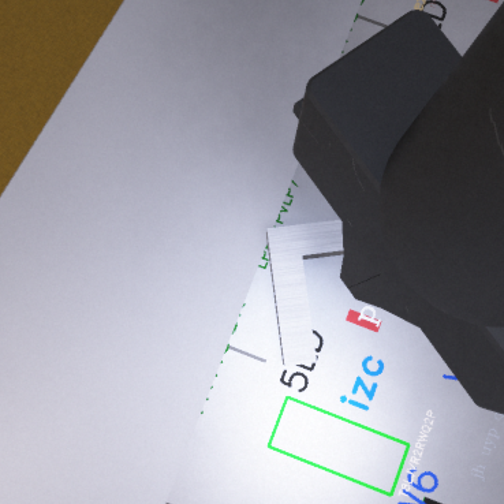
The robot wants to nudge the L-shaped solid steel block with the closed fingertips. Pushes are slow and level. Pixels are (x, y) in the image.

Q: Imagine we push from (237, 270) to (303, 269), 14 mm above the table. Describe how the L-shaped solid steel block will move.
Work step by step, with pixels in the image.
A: In the image, it goes mostly right.
The center of mass is at (315, 270).
The push's line passes through the center of mass.
Pushing right, through the center of mass, slides it with almost no turn.
Answer: It slides along with almost no turn.
